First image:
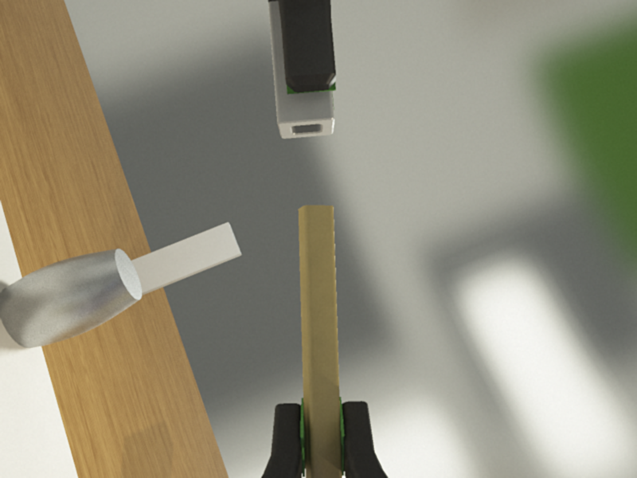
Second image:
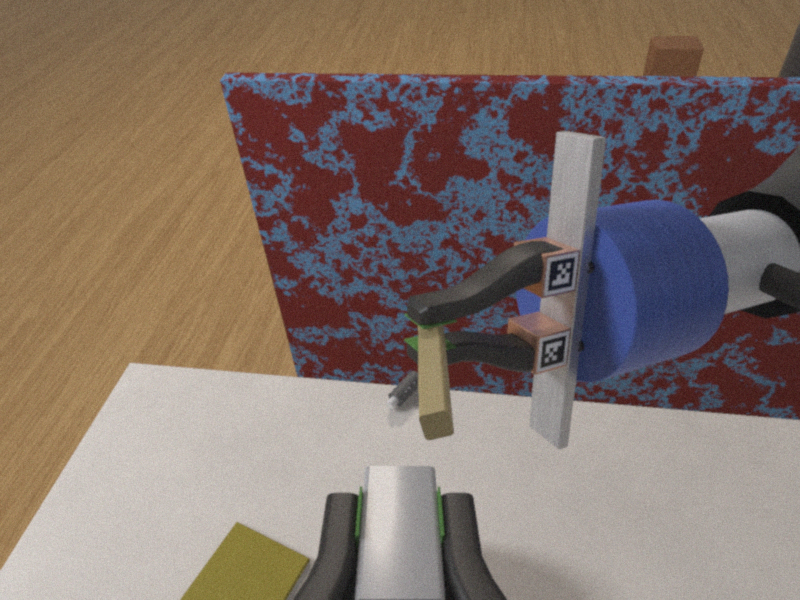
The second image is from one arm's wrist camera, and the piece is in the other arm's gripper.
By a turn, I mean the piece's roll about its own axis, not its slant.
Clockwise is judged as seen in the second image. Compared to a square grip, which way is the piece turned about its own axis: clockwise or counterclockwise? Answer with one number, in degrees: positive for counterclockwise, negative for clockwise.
+16

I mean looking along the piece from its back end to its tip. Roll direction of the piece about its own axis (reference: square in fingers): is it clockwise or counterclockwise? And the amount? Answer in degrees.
Clockwise, 16 degrees

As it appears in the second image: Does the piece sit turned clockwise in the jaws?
No
